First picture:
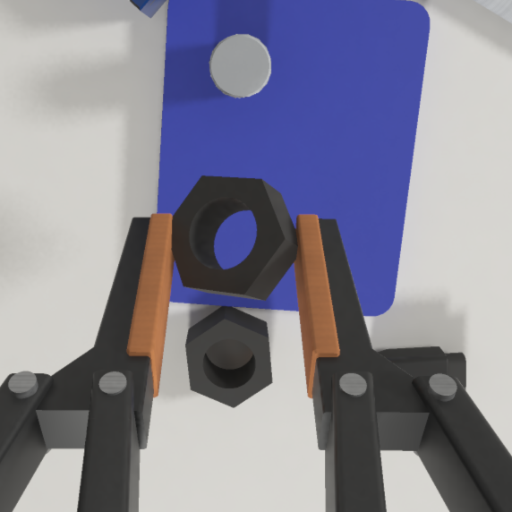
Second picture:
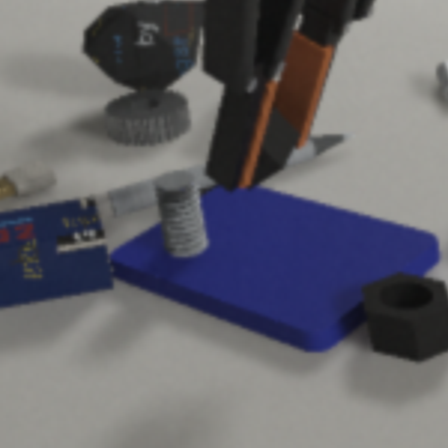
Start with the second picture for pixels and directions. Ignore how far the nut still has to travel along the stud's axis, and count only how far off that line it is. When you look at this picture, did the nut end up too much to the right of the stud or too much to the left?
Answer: right

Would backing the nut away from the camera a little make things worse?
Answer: No

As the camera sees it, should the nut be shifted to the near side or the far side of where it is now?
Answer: the far side

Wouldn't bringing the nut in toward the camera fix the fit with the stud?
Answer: No

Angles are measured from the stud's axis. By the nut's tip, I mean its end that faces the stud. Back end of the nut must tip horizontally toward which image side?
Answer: Right
